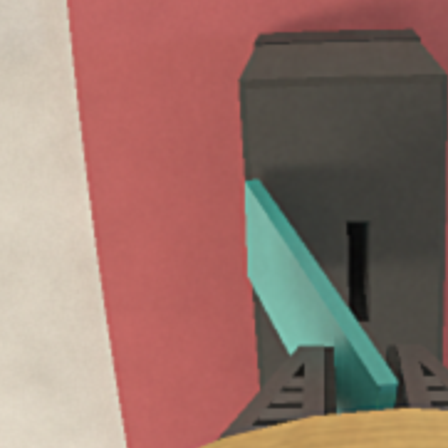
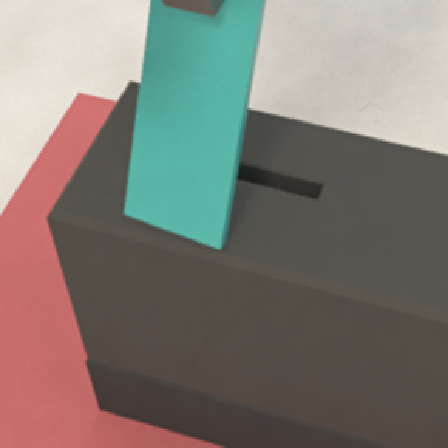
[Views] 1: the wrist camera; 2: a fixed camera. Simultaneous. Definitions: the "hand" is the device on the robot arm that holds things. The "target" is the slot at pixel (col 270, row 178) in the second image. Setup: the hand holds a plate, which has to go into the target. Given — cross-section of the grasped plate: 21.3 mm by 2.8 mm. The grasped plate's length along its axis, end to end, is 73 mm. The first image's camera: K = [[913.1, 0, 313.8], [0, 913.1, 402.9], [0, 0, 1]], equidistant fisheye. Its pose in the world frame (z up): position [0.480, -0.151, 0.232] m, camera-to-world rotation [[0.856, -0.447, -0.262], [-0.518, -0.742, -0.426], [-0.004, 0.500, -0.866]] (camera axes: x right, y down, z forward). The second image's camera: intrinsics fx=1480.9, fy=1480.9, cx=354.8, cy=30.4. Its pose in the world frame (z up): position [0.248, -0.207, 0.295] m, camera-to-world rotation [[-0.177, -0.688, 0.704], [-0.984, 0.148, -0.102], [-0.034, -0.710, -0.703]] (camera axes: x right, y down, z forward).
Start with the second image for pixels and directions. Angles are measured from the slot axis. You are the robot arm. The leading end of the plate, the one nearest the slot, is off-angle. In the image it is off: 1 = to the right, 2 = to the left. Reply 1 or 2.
2

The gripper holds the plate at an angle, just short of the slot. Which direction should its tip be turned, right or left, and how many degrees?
Right, 14.3 degrees

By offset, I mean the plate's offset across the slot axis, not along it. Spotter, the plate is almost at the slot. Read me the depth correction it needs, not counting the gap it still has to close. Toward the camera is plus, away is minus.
-12.5 mm

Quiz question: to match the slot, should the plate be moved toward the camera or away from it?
Away from it

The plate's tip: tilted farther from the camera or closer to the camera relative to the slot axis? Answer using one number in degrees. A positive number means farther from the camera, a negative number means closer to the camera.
-12.3

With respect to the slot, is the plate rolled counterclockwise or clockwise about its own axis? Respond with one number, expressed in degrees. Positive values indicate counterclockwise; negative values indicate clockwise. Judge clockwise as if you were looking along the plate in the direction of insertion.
-1.3
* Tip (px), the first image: [252, 228]
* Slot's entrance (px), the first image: [358, 273]
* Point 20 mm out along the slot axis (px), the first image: [362, 312]
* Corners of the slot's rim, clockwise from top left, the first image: [346, 222], [367, 221], [368, 322], [349, 322]
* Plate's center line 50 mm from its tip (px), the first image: [331, 359]
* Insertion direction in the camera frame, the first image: [0.00, -0.50, 0.87]
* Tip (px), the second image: [174, 228]
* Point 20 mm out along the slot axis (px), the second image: [262, 114]
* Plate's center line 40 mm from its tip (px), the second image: [198, 62]
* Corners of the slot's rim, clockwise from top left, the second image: [224, 158], [324, 183], [317, 198], [216, 173]
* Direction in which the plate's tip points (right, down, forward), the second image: [-0.17, 0.85, 0.49]
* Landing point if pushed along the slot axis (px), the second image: [177, 241]
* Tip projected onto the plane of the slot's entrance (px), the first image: [254, 222]

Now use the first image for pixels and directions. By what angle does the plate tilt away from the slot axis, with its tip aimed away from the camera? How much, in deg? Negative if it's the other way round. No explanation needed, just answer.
-5.6

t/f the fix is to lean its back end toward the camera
true
